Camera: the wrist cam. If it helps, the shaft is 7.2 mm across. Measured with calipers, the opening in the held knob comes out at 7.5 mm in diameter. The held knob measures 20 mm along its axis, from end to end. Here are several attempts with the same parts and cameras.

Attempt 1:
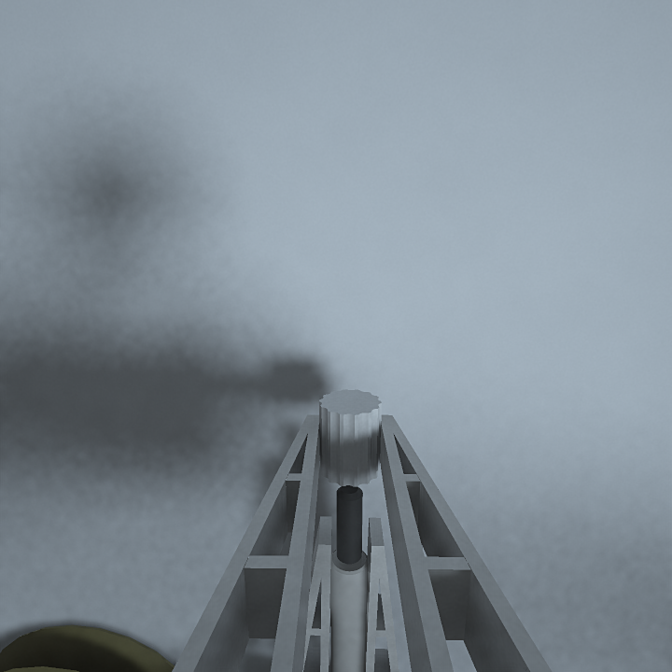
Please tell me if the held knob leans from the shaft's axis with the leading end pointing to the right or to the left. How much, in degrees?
0°

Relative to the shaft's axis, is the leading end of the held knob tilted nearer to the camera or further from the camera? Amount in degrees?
0°
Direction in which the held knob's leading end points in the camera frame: [0.00, 0.96, 0.28]
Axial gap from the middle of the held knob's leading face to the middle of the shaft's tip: 6 mm

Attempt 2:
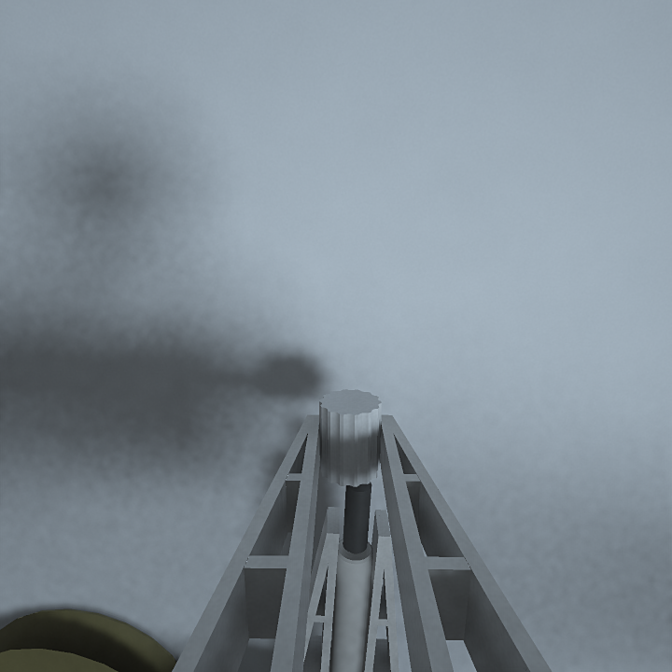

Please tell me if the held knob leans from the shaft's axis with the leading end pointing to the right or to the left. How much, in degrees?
3° right

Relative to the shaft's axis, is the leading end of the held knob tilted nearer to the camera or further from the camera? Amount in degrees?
0°
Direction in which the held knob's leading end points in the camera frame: [0.00, 0.96, 0.28]
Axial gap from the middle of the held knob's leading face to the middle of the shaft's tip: 6 mm

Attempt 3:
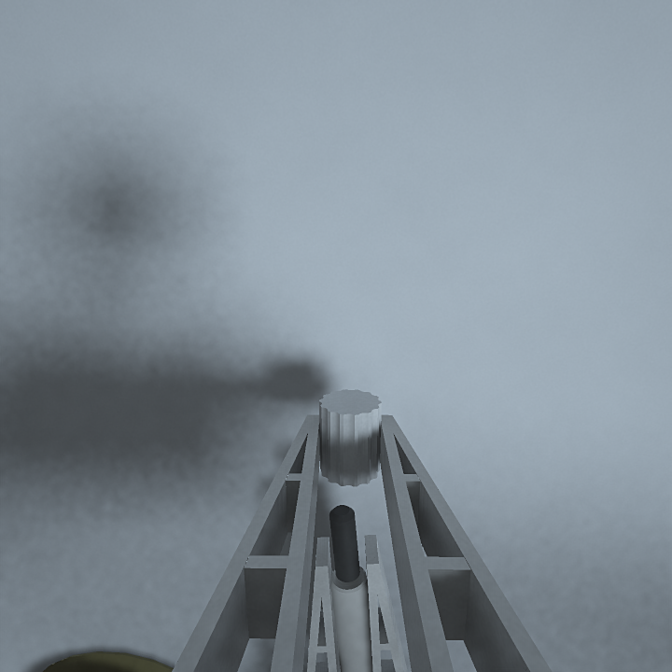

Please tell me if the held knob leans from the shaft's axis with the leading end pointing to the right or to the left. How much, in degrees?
5° left

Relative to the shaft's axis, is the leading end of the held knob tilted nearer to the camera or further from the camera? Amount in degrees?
0°
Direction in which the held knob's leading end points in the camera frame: [0.00, 0.96, 0.28]
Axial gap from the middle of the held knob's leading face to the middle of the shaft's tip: 14 mm

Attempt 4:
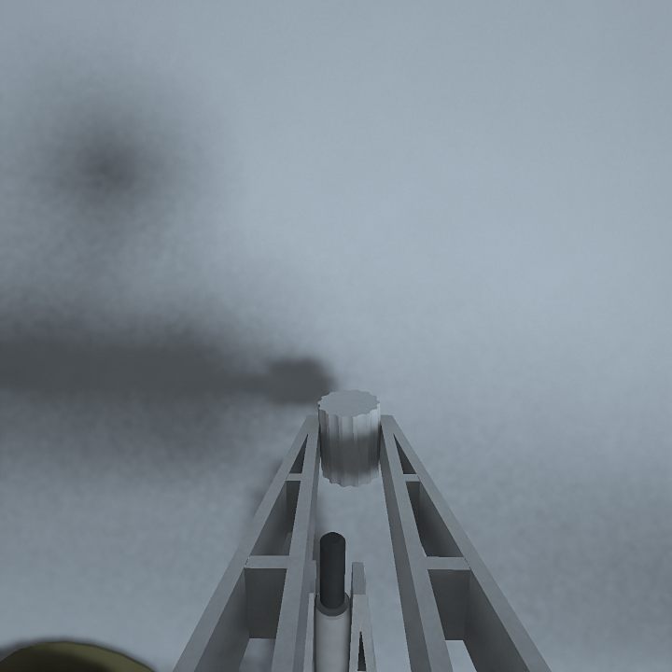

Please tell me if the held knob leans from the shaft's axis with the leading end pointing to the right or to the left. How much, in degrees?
3° right

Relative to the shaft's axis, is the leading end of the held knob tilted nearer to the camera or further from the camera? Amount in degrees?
0°
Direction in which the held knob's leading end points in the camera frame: [0.04, 0.95, 0.30]
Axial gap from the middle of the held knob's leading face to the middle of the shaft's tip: 21 mm
